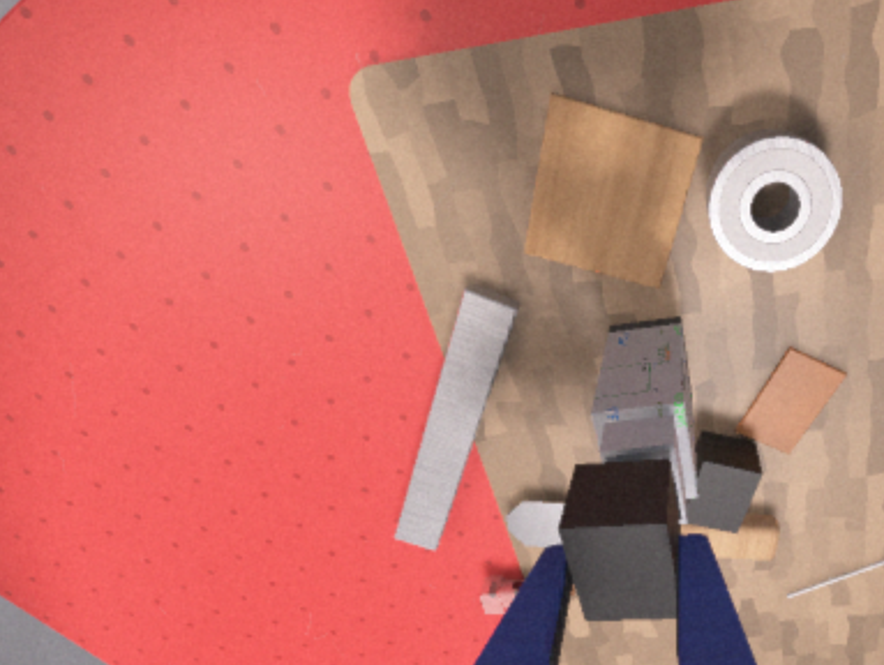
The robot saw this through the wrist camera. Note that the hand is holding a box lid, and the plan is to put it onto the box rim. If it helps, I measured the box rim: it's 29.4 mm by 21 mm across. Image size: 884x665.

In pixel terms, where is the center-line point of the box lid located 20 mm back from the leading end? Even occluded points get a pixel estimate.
(624,566)
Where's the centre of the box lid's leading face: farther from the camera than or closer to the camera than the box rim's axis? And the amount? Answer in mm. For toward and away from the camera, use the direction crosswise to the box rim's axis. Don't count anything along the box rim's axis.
closer, 1.9 mm
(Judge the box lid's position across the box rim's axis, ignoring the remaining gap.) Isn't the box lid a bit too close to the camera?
Yes
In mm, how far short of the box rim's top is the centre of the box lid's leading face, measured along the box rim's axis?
10.6 mm
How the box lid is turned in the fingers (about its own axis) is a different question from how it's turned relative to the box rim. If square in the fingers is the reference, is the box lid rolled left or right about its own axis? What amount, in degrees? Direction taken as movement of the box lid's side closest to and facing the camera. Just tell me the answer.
left, 0.1°
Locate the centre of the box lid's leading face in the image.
(632,507)
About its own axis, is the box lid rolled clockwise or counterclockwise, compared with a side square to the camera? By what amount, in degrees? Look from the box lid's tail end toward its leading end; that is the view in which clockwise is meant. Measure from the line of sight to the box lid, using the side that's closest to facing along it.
counterclockwise, 14.1°
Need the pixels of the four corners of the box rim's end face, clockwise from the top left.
(599,452), (673,443), (686,523), (618,530)
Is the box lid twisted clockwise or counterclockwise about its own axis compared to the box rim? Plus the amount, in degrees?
clockwise, 1.4°
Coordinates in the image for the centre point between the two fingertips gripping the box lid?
(626,543)
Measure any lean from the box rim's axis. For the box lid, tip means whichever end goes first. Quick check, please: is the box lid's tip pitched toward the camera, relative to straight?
Yes
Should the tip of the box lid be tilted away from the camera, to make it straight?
Yes
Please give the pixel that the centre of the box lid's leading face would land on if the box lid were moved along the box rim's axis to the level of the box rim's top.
(634,483)
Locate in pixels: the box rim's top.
(644,489)
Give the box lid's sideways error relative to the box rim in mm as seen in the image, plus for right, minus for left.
-3.2 mm
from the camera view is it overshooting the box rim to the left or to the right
to the left
